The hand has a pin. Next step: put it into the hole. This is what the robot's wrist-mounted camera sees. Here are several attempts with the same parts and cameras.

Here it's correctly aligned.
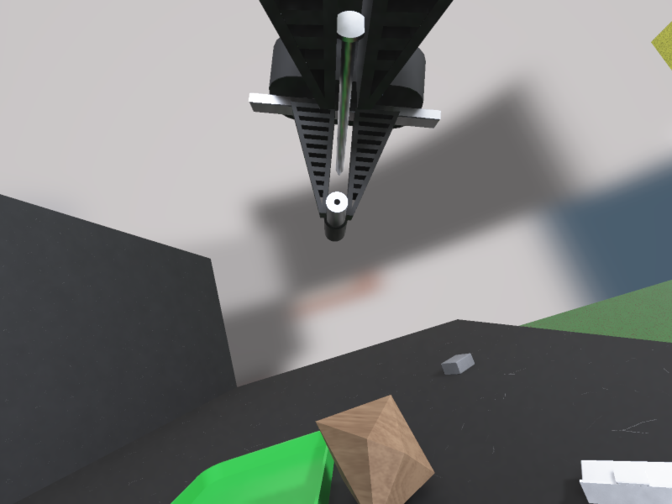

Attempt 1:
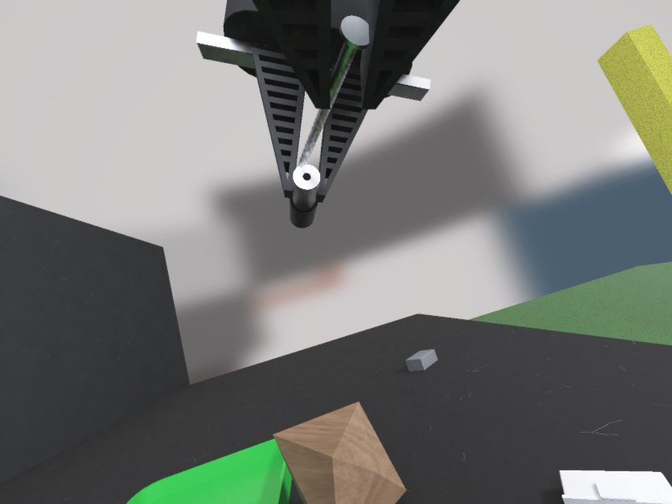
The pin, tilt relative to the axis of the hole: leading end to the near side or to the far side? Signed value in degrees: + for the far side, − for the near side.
1.0
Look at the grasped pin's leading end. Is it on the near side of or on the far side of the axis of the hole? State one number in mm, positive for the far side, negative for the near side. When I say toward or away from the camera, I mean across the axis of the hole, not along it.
3.7
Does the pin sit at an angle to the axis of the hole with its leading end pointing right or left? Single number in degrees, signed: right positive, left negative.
-8.7

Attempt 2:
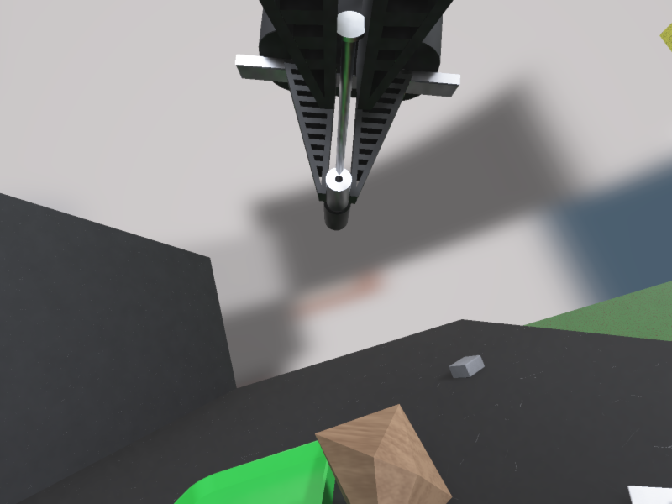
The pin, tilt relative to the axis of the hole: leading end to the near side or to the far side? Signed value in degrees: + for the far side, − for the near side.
0.0
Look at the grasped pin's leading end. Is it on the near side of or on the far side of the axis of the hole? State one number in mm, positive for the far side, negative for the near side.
0.1
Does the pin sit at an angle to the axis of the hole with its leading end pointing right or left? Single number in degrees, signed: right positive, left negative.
-0.3

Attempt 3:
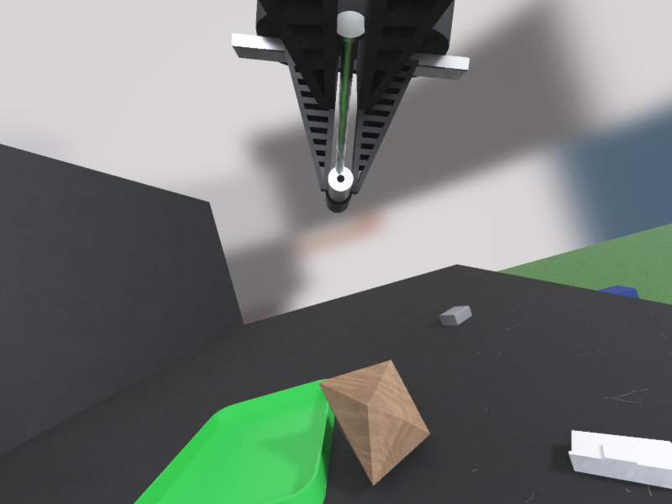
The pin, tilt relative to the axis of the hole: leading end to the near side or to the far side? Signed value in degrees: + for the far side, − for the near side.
-11.7
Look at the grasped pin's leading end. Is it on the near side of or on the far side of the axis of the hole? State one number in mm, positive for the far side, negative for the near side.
-0.6

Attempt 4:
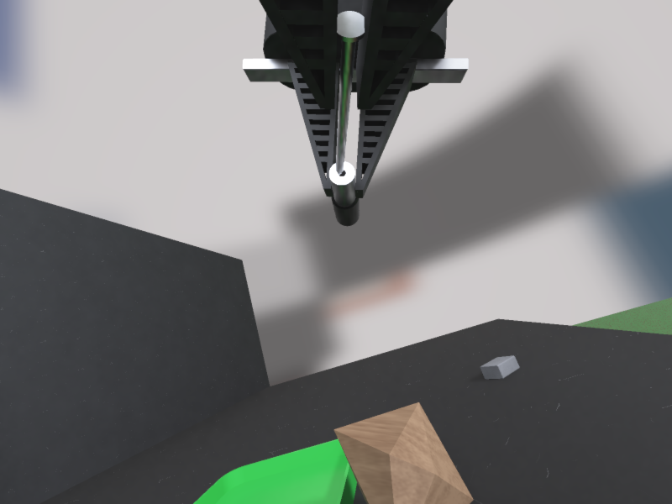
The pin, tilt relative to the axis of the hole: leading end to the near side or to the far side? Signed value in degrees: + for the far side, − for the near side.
0.9
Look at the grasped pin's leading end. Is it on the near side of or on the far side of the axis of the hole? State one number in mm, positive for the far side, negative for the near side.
-2.3
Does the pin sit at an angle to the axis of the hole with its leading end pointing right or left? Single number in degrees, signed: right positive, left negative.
-6.3

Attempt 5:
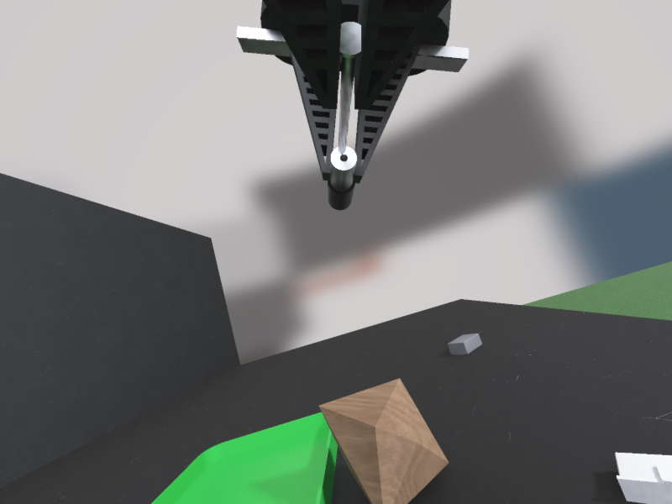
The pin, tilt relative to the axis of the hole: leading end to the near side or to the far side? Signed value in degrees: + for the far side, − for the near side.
7.6
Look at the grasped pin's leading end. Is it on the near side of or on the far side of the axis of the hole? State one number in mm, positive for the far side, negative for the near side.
1.0
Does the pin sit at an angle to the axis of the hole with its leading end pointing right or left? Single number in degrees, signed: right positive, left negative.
0.0

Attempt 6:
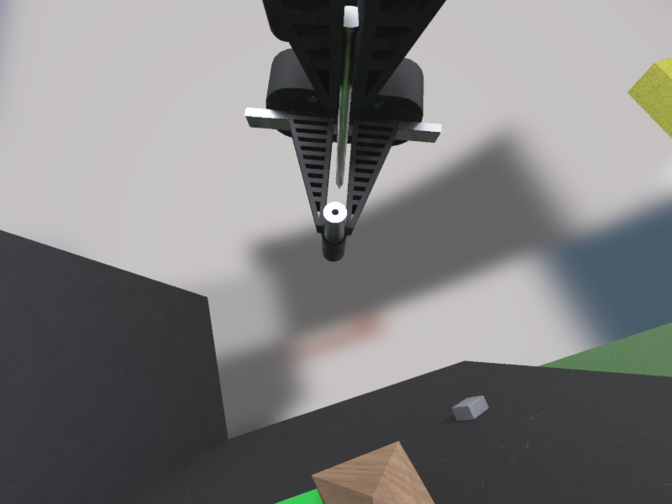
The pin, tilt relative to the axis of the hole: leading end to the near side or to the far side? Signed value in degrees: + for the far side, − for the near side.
0.0
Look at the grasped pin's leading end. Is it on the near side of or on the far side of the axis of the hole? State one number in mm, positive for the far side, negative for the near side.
0.1
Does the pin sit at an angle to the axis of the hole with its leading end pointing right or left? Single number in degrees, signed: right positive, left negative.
0.0

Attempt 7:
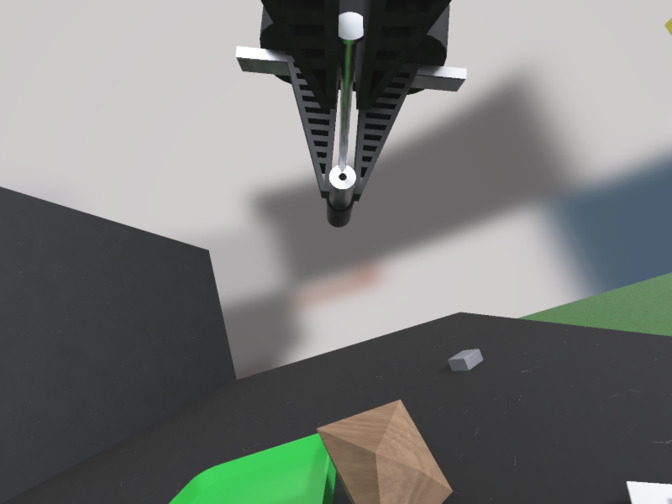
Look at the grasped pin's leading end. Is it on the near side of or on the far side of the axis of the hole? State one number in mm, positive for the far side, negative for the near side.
1.5
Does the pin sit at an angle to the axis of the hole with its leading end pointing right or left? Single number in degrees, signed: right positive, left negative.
1.1
